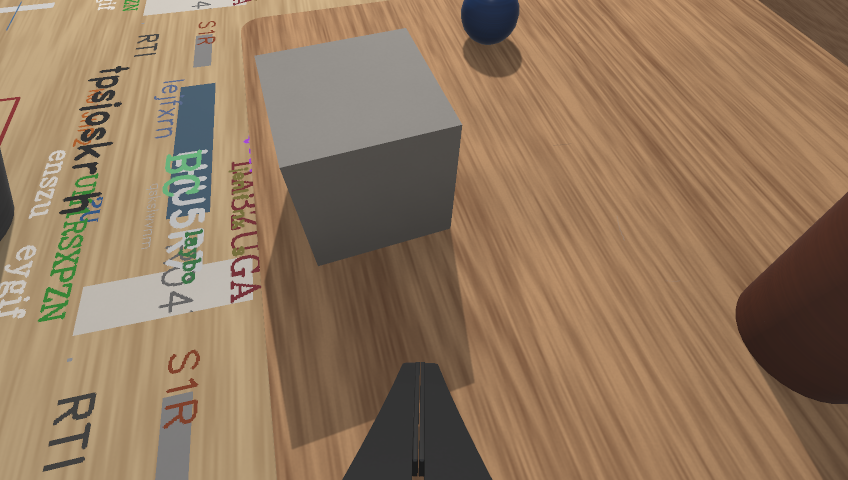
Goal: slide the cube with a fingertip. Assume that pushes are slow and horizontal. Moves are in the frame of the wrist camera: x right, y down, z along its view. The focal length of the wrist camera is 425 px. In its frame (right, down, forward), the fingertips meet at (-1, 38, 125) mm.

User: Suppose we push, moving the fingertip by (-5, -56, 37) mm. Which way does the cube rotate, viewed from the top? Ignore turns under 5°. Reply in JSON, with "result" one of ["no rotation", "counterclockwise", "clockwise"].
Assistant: {"result": "counterclockwise"}
